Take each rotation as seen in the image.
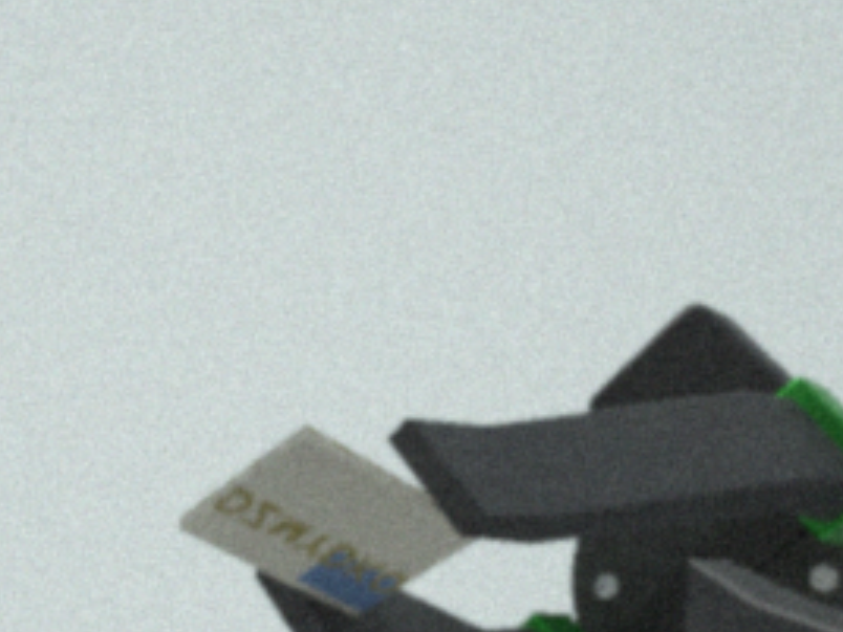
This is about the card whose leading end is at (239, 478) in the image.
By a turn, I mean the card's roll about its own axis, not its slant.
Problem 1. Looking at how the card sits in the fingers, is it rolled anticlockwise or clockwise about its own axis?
clockwise
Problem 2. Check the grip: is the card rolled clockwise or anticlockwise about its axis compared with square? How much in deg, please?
clockwise, 14 deg
